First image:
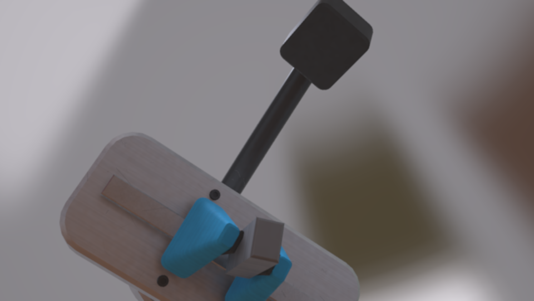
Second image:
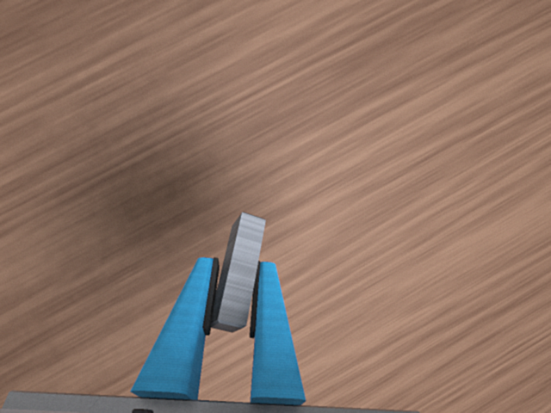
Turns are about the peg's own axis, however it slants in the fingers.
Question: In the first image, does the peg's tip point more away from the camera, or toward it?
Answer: Toward

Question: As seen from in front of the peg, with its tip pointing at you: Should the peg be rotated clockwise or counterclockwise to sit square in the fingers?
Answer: Clockwise

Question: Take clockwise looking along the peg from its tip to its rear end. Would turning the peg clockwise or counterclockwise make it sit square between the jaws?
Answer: Clockwise

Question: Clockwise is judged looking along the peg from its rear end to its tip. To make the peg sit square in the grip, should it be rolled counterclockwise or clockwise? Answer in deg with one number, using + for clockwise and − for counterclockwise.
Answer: -18

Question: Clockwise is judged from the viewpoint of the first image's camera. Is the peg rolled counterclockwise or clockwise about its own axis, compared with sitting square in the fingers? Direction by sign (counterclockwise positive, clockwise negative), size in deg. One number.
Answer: +18

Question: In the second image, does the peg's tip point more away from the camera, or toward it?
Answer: Away
